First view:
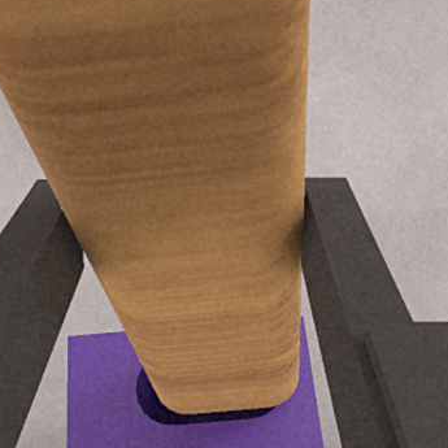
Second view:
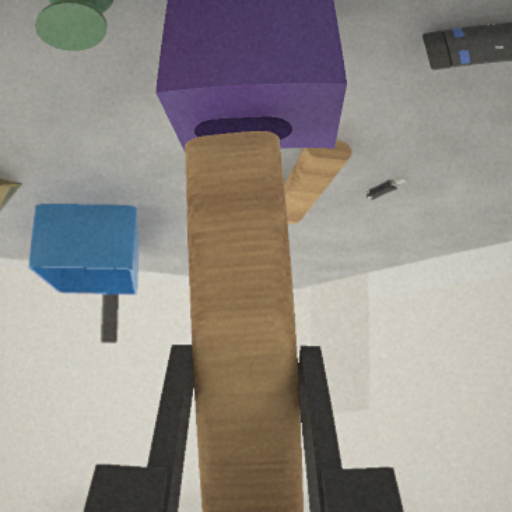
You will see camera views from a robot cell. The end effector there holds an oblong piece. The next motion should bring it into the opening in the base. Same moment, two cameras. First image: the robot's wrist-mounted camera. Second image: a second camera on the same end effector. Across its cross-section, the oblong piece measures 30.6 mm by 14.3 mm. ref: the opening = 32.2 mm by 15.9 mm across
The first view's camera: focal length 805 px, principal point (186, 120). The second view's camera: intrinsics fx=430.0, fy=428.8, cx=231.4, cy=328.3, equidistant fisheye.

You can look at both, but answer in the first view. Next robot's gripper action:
Swing the oblong piece's back end 4° right, pivoting on its tip. Move the oblong piece 3.6 mm left. Then push it straight in.
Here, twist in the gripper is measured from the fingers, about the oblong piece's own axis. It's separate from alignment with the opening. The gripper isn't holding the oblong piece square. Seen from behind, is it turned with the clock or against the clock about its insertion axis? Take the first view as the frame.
It's turned against the clock.
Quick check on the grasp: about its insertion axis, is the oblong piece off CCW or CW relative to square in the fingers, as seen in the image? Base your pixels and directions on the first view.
CCW
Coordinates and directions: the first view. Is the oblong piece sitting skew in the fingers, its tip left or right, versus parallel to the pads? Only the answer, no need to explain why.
Right
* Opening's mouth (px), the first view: (209, 384)
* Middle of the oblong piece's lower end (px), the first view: (226, 375)
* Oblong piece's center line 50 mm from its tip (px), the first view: (205, 285)
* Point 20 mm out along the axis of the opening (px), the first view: (207, 356)
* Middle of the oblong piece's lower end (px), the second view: (232, 144)
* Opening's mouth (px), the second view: (243, 130)
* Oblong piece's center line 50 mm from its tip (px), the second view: (241, 295)
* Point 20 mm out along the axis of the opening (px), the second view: (243, 184)
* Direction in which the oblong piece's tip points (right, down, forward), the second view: [-0.05, -1.00, 0.08]
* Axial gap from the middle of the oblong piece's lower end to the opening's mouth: 5.0 mm
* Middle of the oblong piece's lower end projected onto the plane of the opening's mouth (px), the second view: (232, 131)
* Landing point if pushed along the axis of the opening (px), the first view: (226, 382)
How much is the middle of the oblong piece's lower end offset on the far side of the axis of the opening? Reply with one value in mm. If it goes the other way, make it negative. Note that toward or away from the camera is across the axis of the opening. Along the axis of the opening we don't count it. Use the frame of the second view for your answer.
0.5
